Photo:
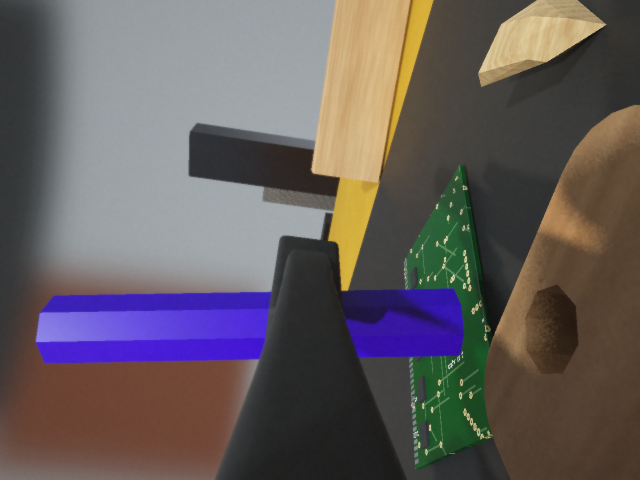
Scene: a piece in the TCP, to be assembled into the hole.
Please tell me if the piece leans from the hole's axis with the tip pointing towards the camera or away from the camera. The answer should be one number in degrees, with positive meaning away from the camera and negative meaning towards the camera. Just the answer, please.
-6

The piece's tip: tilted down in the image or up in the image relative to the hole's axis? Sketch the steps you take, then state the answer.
Tip at [453, 322]
50 mm back along its center line: [117, 328]
If it were straight, that would be at [108, 281]
The difference has a component of 47.4 px down in the image
At about 7.07 px/mm, that's 47.4 / 7.07 = 6.7 mm
Its tail end leans asin(6.7 / 50) = 8° that way, so its tip points up in the image
=> up

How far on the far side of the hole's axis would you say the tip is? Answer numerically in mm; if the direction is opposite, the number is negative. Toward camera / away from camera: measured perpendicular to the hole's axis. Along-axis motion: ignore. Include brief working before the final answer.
Tip at [453, 322], hole at [549, 329]
Gap along the axis ≈ 7.5 mm
Pushed straight in, it lands at [500, 328]
Its miss has a component of 48.0 px away from the camera
Scale that way ≈ 3.96 px/mm
Offset = 48.0 / 3.96 = 12.1 mm
=> 12.1

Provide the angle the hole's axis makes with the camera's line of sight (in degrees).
58°

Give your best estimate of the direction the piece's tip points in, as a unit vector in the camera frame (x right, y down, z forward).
[1.00, -0.02, 0.00]

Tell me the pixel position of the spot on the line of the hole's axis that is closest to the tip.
[491, 322]

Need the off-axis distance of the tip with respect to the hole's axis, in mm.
12.1 mm

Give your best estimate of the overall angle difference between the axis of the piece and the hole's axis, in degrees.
10°
